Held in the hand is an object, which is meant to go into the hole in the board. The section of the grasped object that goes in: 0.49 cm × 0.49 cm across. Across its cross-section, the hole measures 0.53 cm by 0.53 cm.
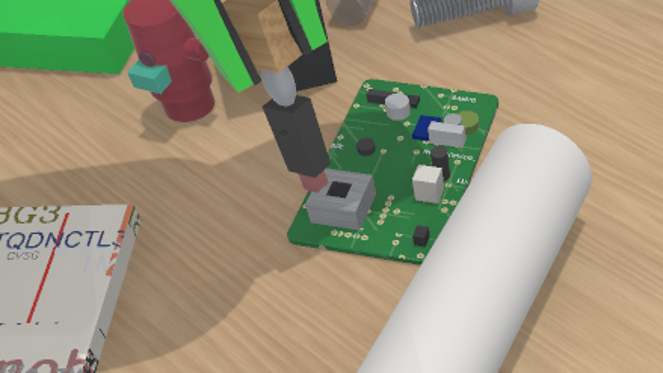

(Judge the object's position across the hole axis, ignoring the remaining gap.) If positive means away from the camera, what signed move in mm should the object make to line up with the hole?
+2 mm
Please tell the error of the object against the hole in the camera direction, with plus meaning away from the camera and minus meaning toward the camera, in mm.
-2 mm
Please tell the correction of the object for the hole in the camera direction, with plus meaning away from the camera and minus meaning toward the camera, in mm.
+2 mm
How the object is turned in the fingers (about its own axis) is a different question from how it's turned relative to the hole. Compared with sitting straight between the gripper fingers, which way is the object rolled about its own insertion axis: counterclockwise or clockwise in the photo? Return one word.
counterclockwise
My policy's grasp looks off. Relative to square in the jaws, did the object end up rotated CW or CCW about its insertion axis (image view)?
CCW
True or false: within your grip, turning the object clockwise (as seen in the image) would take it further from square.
False
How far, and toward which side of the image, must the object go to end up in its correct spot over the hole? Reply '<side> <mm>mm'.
right 6mm
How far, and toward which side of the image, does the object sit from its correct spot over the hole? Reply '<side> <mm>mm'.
left 6mm
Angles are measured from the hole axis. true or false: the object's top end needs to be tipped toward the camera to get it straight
true
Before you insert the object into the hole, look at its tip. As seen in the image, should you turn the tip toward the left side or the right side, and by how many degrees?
The left side, 4 degrees
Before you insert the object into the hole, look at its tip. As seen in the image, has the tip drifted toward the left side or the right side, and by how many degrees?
The right side, 4 degrees
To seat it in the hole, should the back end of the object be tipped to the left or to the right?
right
